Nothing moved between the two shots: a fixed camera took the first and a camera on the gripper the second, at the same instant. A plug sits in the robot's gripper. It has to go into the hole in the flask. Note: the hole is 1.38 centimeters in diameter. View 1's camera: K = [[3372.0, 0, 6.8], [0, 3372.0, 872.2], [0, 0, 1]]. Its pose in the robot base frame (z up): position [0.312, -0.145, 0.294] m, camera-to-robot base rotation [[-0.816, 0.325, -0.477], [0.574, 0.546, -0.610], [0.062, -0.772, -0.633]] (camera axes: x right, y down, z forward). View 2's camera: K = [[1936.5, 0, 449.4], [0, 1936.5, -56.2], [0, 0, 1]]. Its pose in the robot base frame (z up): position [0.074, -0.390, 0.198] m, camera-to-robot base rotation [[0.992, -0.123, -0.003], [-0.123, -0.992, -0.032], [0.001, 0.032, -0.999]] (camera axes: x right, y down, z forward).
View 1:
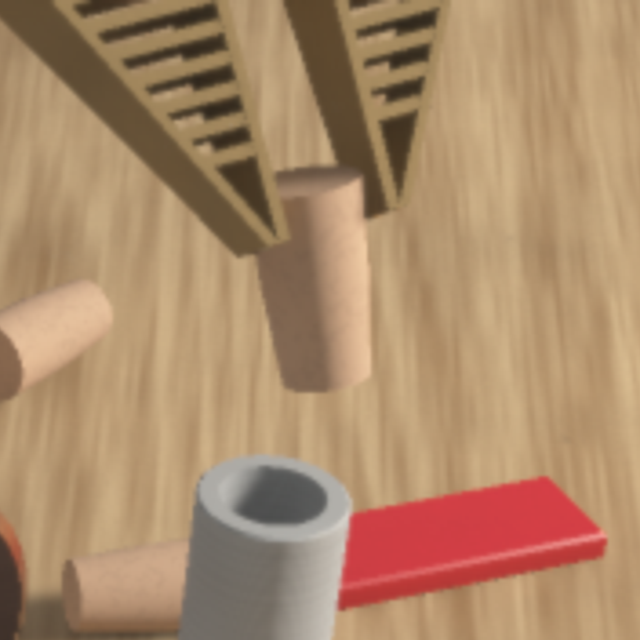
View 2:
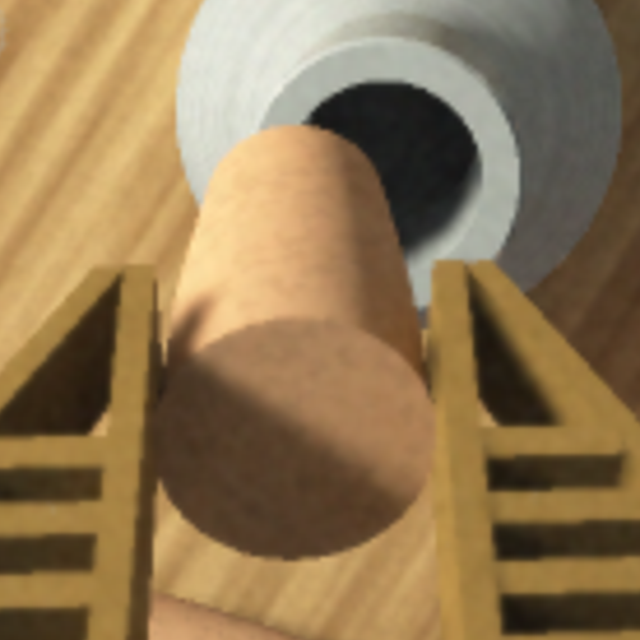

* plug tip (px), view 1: (326, 378)
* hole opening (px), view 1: (273, 495)
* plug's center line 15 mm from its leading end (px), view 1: (312, 260)
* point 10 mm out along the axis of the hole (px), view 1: (282, 427)
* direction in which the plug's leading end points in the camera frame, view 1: [0.15, 0.89, 0.42]
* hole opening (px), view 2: (384, 178)
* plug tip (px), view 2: (294, 206)
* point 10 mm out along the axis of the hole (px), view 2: (379, 202)
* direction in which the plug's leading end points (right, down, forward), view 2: [-0.08, -0.34, 0.94]
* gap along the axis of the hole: 16 mm
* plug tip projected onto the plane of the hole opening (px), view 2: (313, 166)
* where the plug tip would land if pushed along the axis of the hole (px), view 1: (310, 490)
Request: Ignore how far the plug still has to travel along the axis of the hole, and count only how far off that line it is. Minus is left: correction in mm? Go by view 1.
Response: -4 mm
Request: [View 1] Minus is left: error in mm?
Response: 4 mm
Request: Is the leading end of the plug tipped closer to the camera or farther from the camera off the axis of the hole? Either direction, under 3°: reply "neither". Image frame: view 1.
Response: closer
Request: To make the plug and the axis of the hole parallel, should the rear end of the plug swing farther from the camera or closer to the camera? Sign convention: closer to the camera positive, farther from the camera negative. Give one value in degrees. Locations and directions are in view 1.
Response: 12
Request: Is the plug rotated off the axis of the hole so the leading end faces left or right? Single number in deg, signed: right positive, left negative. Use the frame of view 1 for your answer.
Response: 14
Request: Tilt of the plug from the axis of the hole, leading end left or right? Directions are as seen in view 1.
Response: right
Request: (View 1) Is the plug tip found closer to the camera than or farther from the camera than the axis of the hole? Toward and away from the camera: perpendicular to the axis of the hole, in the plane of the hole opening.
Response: farther
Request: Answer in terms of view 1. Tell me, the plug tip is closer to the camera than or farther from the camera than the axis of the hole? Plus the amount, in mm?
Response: 2 mm farther
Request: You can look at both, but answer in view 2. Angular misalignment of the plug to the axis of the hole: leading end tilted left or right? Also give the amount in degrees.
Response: 4° left
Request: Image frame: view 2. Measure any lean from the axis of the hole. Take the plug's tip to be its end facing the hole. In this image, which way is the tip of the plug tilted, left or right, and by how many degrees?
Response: Left, 4 degrees
